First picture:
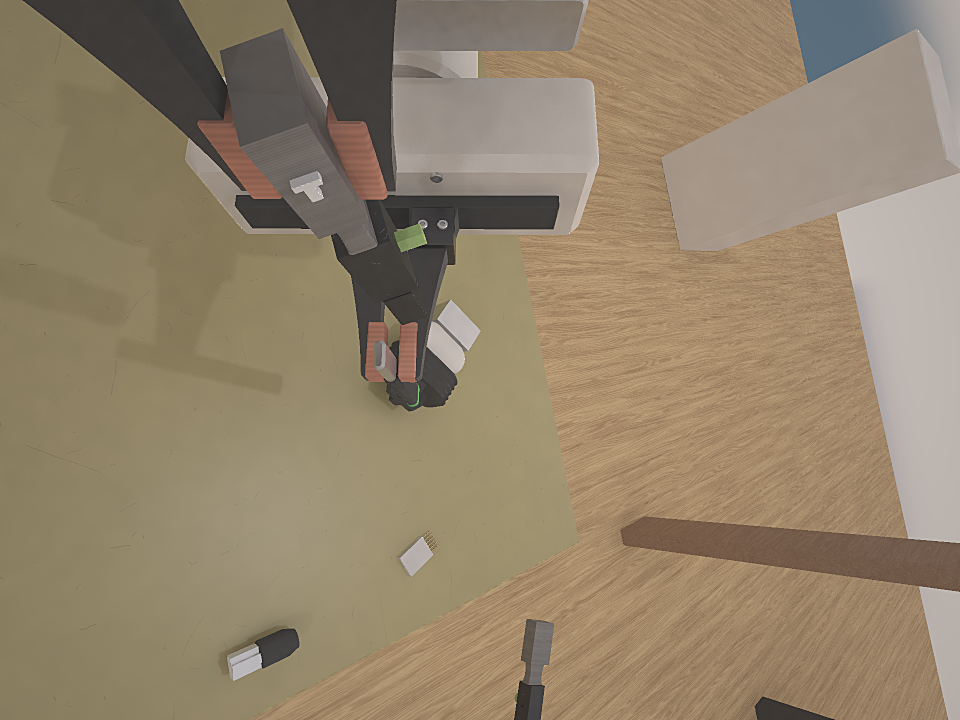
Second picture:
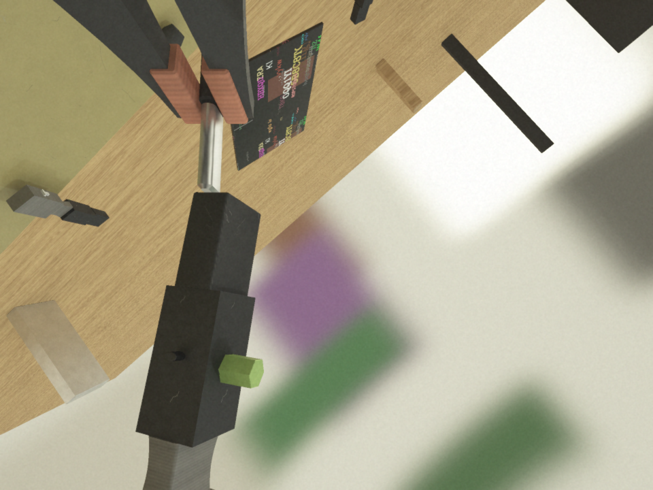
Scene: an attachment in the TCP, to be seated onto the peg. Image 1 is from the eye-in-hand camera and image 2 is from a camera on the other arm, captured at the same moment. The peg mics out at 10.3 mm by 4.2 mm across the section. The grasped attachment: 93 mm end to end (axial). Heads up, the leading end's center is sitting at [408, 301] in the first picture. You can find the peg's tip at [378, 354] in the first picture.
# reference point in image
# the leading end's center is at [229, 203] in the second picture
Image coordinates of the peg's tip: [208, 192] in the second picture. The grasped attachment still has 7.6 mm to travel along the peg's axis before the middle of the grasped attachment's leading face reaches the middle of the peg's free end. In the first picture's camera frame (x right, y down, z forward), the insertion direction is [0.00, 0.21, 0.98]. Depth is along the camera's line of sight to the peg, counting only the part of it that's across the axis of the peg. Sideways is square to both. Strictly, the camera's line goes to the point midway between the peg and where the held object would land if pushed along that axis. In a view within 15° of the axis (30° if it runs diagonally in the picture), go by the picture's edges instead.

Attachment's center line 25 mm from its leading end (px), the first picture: [386, 268]
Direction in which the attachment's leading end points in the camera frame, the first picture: [0.12, 0.26, 0.96]
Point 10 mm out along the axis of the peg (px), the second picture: [207, 227]
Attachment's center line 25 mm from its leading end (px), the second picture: [209, 311]
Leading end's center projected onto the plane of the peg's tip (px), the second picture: [230, 172]
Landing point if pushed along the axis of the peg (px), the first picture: [411, 308]
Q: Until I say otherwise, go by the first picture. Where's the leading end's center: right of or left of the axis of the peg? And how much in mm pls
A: 17.5 mm right
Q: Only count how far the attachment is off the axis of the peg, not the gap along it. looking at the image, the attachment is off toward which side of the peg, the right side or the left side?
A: the right side
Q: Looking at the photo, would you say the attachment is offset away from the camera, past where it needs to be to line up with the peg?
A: Yes
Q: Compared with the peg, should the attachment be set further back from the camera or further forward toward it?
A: Further forward
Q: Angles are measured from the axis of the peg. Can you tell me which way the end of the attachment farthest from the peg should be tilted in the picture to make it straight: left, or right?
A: Right
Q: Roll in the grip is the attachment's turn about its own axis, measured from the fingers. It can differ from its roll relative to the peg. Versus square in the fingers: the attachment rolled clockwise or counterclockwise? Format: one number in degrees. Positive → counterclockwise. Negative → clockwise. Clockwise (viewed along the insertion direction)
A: 18
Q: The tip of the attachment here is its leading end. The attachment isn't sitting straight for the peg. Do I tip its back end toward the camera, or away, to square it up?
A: Toward
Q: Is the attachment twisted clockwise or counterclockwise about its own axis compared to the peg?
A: Counterclockwise
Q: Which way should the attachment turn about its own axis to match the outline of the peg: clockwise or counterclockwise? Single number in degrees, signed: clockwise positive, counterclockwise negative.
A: 18
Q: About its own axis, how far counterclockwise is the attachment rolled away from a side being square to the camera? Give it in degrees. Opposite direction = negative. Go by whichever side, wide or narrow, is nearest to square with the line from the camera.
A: -16
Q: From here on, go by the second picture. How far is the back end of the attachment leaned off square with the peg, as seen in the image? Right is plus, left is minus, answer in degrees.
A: -8°
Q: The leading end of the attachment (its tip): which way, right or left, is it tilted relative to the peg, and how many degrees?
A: Right, 8°
